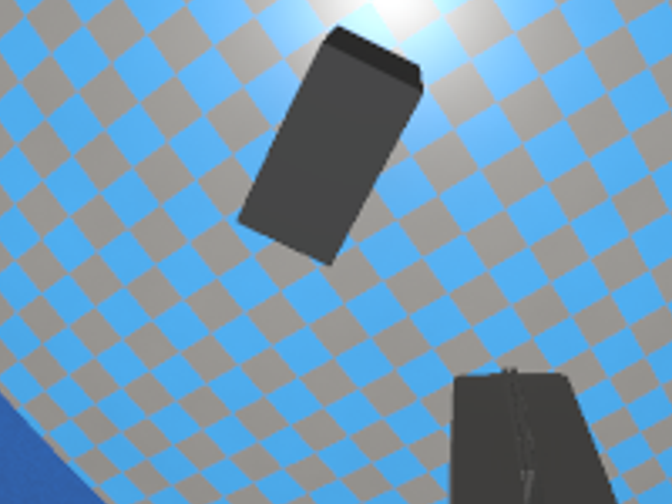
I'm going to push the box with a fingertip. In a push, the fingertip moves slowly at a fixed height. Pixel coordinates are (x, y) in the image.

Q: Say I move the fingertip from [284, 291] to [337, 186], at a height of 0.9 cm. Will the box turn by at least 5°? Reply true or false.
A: true
